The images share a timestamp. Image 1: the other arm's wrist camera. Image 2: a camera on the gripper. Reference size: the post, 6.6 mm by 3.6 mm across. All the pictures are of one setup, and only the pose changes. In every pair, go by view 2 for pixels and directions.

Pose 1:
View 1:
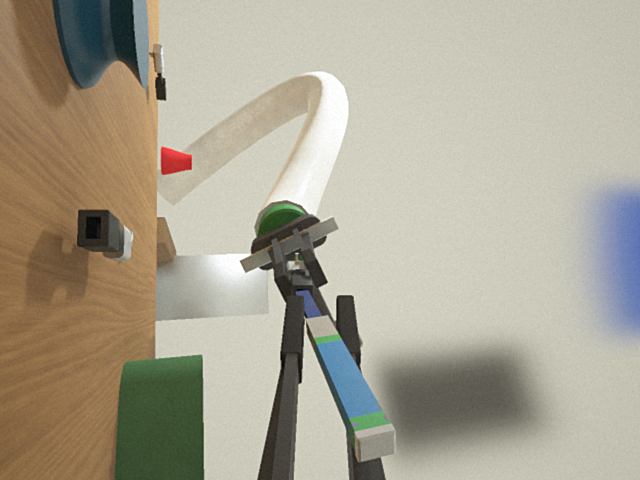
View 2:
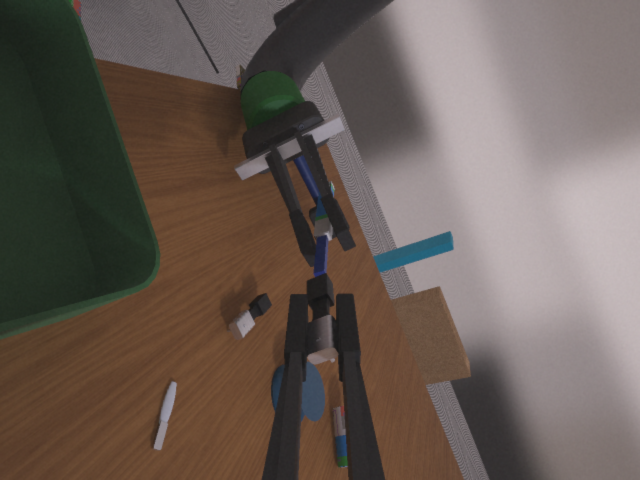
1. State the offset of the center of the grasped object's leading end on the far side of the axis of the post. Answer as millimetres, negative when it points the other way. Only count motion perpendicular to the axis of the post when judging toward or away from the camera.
-4.6
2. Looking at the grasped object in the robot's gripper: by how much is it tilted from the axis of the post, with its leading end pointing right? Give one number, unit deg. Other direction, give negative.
-4
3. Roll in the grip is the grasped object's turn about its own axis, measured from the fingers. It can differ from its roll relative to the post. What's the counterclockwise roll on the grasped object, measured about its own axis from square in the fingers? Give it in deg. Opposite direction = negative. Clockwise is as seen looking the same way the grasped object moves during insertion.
26
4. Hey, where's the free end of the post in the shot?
[319, 274]

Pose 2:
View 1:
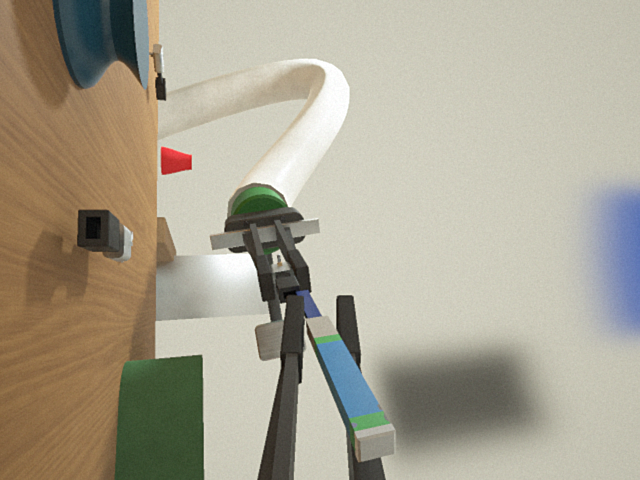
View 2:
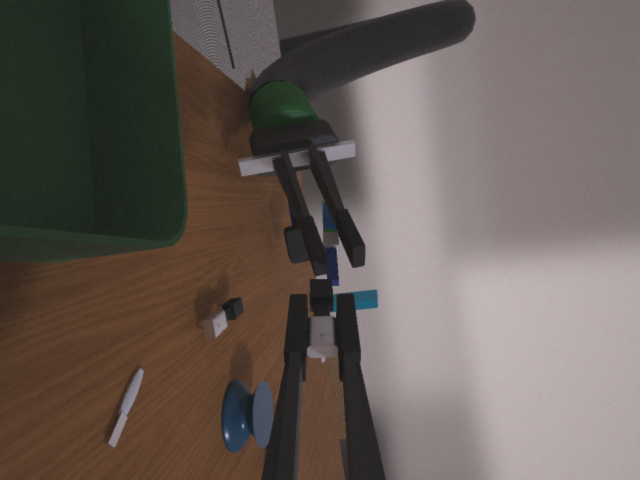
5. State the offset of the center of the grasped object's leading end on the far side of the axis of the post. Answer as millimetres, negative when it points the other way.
0.1
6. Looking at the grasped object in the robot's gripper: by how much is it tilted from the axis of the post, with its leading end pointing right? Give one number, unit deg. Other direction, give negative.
-1
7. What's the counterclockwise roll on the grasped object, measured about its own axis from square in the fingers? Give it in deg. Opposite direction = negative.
0
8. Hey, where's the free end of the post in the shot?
[333, 283]
